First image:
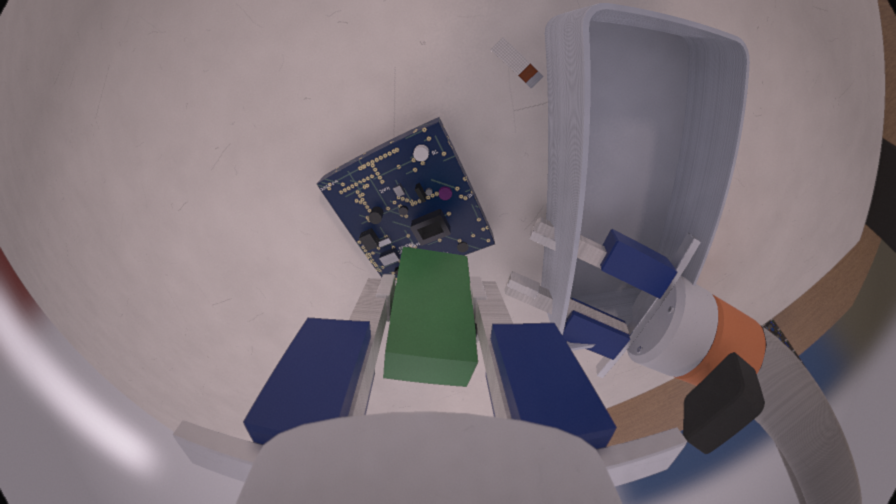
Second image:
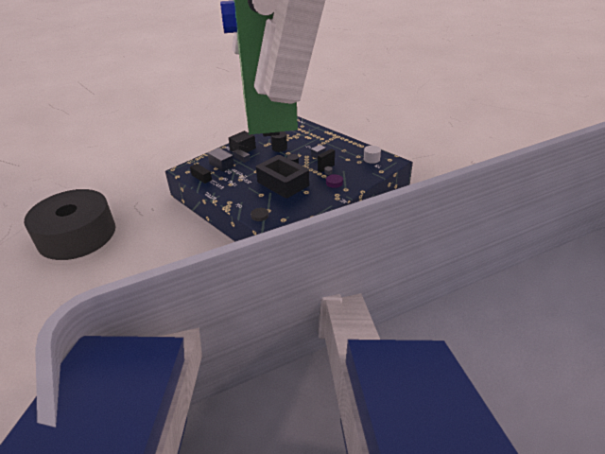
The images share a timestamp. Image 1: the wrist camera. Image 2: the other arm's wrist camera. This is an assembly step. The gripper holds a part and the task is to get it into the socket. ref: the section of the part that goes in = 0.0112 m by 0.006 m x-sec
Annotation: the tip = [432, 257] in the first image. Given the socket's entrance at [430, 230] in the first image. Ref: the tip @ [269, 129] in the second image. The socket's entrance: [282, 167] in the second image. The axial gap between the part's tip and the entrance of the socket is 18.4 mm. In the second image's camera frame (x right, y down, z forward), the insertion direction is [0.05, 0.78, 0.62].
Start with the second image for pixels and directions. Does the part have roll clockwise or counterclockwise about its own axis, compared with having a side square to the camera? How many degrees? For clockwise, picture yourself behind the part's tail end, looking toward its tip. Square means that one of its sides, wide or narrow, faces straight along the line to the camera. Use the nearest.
Counterclockwise, 4°

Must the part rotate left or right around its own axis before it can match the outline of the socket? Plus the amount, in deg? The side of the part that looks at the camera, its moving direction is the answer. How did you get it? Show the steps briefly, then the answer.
Across its tip, its midline runs from [262, 130] to [277, 128]
Matched to the socket, that would run from [264, 132] to [275, 126]
So it's rolled about 35° left
=> Right, 35°

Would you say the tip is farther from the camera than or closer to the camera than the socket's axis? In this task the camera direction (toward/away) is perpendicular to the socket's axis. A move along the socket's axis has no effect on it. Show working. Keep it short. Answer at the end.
The second image: tip at [269, 129], socket at [282, 167]
The first image: tip at [432, 257], socket at [430, 230]
Let g be the gap along the axis, d the offset away from the second image's camera, and s the offset to the right in the second image
s ≈ -3.6 mm
In the second image it looks 14.4 mm out along the axis: 0.86 g + 0.5 d + 0.01 s = 14.4
In the first image it looks 2.4 mm across the axis (right is positive): -0.99 d + 0.16 s = 2.4
Solving: g = 18.5 mm, d = -3.0 mm
=> Closer

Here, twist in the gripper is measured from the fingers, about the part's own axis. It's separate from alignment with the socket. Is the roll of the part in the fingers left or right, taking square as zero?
Left

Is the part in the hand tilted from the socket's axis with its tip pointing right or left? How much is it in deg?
Left, 1°

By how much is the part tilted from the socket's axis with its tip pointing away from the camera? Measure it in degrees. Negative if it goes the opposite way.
1

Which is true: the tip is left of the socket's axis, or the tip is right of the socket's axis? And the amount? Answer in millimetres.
Left, 3.6 mm

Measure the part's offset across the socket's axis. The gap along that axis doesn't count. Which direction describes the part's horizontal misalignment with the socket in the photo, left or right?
Left
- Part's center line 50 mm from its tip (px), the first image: [429, 334]
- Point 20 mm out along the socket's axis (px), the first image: [428, 252]
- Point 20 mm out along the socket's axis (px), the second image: [278, 121]
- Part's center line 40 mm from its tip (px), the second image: [261, 12]
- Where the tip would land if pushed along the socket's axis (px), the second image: [273, 172]
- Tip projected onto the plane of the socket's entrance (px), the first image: [434, 237]

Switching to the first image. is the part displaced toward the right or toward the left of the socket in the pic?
toward the right

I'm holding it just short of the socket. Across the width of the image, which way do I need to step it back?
To the left.
